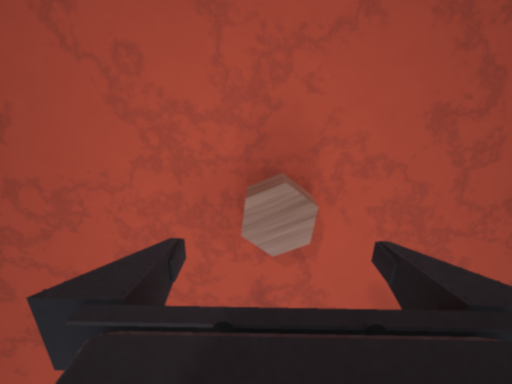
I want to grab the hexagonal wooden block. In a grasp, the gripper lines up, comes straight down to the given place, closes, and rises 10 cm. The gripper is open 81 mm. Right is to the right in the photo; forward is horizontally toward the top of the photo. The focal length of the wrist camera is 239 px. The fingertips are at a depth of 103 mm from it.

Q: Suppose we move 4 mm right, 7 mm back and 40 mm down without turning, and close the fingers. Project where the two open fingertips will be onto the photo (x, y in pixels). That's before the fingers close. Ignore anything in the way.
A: (211, 221) and (347, 223)

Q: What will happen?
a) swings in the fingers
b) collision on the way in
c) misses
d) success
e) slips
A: c
